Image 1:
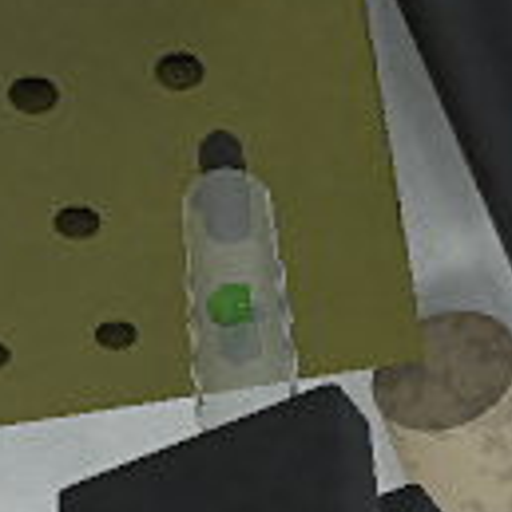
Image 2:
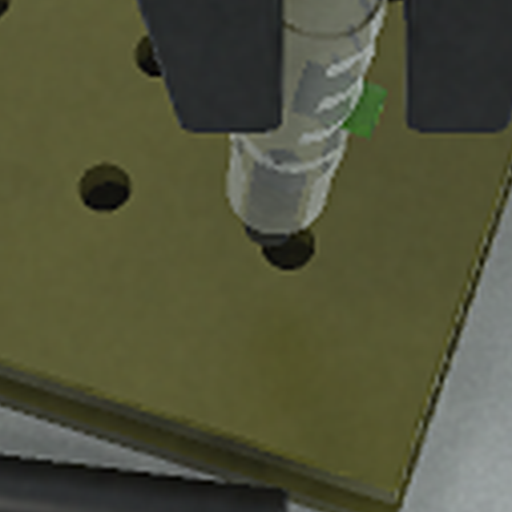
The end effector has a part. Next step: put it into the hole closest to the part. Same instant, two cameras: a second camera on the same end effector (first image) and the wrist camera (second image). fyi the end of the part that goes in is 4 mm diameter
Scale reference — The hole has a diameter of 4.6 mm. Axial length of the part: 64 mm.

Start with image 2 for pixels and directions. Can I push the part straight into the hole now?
No. Swing the part's rear end 6° left and 5° away from the camera, pivoting on its tip. Shift the part 1.7 mm right and 2.9 mm away from the camera. Then push it straight in.
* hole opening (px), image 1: (179, 71)
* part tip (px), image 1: (219, 141)
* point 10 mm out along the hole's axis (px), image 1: (182, 142)
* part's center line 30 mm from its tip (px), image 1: (243, 353)
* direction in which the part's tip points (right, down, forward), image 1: [-0.13, -0.65, 0.75]
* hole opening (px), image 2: (288, 245)
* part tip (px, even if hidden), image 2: (267, 229)
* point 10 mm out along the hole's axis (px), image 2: (285, 196)
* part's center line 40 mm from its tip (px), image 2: (313, 18)
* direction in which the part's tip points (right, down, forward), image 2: [-0.10, 0.25, 0.96]
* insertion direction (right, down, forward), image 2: [0.01, 0.33, 0.95]
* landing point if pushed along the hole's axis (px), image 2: (271, 277)
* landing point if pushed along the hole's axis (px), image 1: (215, 68)

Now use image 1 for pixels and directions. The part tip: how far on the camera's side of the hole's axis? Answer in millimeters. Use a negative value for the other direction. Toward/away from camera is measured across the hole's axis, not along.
0.1
